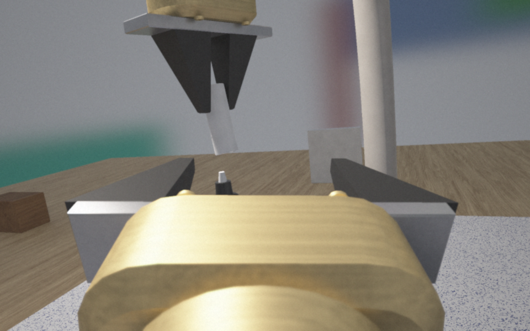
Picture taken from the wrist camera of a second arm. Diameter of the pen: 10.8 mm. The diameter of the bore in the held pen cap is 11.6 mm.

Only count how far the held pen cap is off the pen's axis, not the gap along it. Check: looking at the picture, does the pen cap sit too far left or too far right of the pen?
Too far right

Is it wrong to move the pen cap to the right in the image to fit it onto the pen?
Yes

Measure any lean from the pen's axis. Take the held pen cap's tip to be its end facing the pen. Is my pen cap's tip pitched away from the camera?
No.

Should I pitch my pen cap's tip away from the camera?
Yes.

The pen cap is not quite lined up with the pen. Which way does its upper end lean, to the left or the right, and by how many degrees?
To the left, 6°

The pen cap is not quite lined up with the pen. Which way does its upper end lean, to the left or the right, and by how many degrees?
To the left, 6°

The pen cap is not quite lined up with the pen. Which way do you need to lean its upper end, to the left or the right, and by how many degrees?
To the right, 6°
